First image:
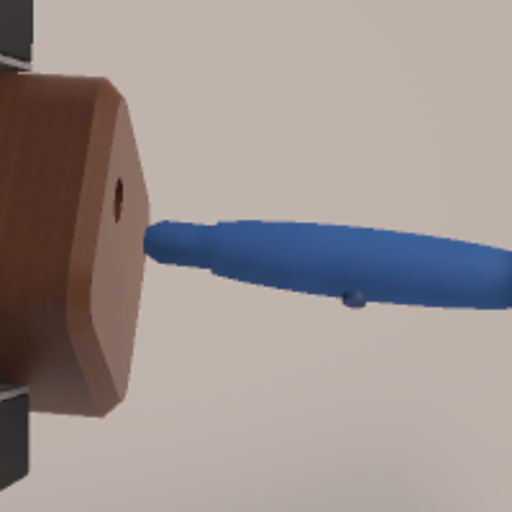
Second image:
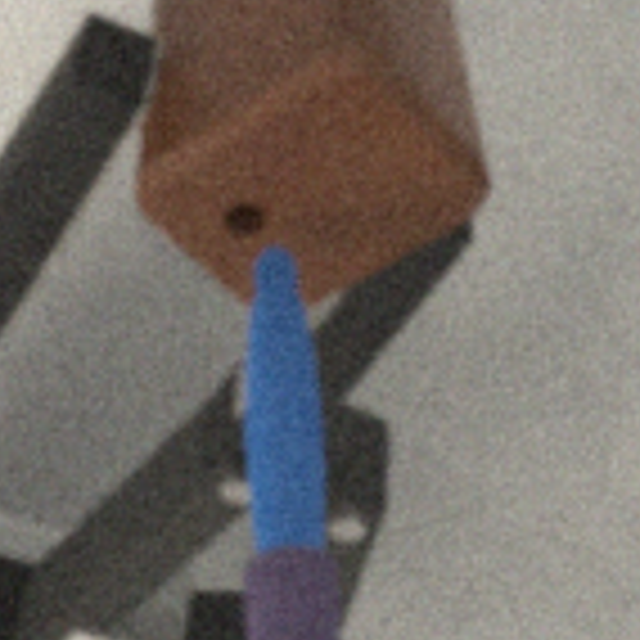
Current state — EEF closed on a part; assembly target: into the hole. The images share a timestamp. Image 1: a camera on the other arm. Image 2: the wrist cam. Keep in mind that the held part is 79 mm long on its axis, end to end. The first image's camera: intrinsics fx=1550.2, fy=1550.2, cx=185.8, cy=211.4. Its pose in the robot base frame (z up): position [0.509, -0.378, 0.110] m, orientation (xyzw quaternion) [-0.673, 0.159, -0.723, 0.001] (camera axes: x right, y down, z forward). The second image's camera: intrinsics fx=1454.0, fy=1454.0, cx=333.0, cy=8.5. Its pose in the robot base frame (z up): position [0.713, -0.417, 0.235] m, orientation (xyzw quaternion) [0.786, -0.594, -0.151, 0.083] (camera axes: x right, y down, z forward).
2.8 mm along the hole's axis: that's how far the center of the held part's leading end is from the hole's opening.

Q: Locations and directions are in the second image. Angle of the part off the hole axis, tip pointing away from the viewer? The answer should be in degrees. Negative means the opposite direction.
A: -3
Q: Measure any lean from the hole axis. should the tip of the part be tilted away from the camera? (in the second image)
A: yes
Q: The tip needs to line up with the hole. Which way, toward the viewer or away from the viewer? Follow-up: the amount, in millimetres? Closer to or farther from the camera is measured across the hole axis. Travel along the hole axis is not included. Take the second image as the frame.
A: toward, 2.0 mm
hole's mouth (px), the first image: (118, 200)
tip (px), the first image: (146, 240)
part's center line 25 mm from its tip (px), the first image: (426, 271)
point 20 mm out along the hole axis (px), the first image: (340, 215)
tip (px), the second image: (275, 255)
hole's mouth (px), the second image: (245, 220)
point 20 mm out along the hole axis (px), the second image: (245, 381)
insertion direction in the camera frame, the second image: [-0.05, -0.57, 0.82]
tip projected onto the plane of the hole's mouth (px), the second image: (274, 234)
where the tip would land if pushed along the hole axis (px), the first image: (114, 238)
